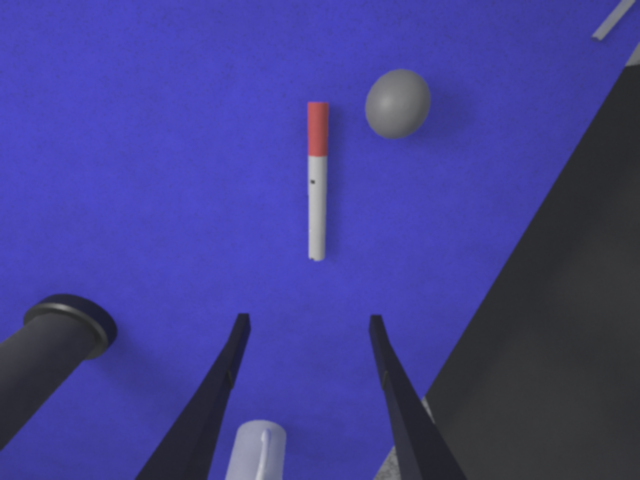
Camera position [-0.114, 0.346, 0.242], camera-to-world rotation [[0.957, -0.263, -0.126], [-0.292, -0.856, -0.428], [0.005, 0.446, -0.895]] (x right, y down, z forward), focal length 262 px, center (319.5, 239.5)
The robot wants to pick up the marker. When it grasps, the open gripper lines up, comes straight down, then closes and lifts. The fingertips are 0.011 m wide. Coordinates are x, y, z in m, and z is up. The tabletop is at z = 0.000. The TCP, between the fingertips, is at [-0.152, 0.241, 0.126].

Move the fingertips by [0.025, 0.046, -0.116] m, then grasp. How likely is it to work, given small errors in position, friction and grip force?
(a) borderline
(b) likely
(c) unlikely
a

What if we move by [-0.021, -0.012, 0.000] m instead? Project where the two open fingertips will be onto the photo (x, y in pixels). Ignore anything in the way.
[227, 343] and [340, 344]

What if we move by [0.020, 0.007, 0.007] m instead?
[275, 312] and [403, 314]

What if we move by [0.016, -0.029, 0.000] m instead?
[293, 349] and [404, 349]

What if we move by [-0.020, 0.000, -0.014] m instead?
[225, 313] and [334, 314]
